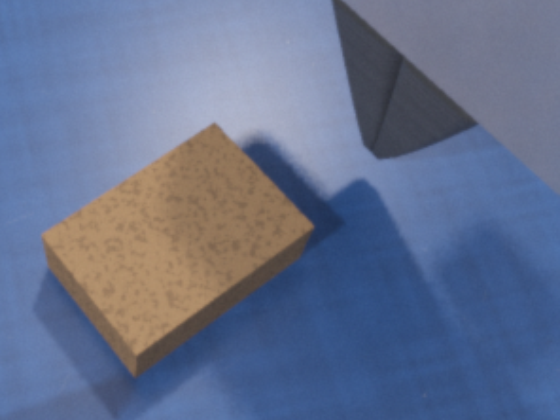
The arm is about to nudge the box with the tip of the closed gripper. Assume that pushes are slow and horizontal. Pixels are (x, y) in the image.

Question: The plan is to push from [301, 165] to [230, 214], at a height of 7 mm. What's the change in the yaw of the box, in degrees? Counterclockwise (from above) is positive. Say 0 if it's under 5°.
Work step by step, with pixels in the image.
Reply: In the image, it goes mostly left.
The center of mass is at [176, 247]. Projected to the push's height, it's at [175, 254].
The push's line passes through the center of mass.
Pushing left, through the center of mass, slides it with almost no turn.
Answer: 0
